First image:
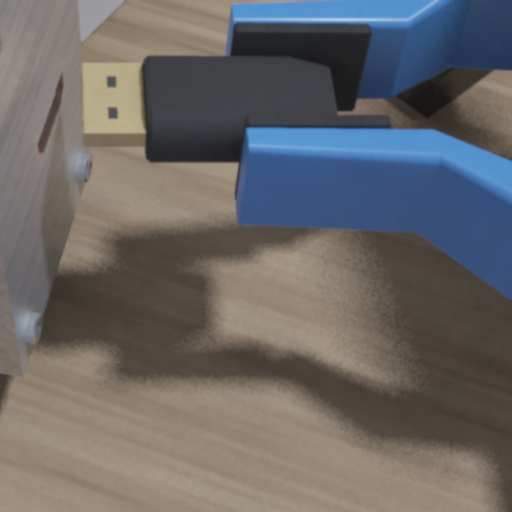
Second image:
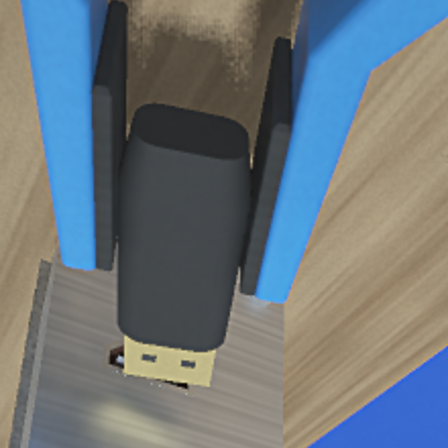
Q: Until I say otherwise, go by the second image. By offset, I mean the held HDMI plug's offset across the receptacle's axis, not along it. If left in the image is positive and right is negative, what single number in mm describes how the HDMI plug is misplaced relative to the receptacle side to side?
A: -3 mm

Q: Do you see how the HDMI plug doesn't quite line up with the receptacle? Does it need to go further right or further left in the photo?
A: It needs to go further left.

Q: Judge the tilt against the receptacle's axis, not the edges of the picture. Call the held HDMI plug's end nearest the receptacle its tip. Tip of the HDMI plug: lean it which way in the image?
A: Left

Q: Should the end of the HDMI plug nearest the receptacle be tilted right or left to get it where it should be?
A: left

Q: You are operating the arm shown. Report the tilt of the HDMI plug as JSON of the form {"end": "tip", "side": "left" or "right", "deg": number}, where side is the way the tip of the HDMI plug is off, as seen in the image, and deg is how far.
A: {"end": "tip", "side": "right", "deg": 15}

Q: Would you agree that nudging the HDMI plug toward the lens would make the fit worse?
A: Yes

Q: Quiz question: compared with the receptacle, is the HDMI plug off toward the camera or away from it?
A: Toward it
